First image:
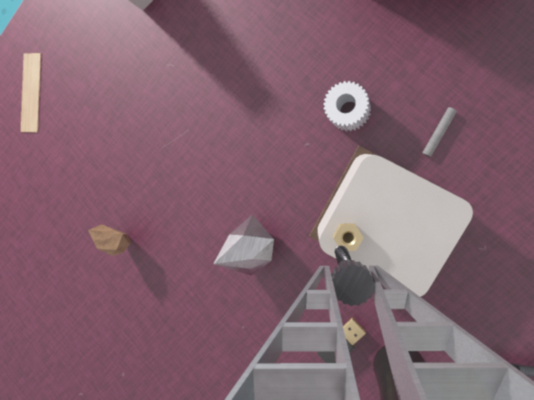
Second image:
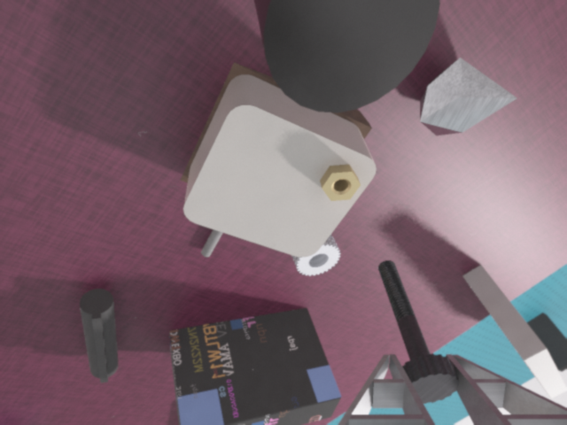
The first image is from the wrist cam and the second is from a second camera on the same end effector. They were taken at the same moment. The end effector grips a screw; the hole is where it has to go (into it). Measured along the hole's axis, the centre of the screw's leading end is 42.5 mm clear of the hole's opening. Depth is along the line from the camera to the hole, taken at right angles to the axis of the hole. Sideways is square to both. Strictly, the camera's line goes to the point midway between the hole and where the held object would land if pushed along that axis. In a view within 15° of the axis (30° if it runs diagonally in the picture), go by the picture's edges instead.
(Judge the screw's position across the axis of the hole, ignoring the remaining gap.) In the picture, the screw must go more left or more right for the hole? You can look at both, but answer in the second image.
More left
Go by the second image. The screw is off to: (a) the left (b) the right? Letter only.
b
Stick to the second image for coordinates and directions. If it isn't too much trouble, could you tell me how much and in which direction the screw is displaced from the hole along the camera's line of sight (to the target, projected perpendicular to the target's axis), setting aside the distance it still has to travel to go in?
6 mm away from the camera
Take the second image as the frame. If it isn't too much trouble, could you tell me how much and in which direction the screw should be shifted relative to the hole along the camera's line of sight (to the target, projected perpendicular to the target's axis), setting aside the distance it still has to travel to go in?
6 mm toward the camera
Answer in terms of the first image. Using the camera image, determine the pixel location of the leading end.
(341, 251)
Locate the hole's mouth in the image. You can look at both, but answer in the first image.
(348, 238)
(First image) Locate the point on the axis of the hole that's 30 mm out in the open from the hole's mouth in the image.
(355, 252)
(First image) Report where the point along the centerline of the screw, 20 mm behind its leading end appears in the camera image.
(345, 264)
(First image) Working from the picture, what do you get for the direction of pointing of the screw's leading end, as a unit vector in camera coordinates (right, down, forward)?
[0.09, -0.12, 0.99]
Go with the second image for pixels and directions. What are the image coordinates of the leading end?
(386, 265)
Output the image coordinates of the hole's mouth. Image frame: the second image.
(341, 186)
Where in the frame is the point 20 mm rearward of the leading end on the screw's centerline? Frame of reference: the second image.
(403, 313)
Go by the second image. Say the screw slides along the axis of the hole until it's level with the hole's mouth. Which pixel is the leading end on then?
(359, 192)
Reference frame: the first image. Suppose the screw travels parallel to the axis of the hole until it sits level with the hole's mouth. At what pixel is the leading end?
(334, 231)
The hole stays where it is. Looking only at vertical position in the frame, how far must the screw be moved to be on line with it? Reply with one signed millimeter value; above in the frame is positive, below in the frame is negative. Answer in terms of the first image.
-3 mm
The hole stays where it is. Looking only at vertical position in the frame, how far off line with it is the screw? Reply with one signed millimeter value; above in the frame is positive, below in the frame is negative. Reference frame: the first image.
+3 mm
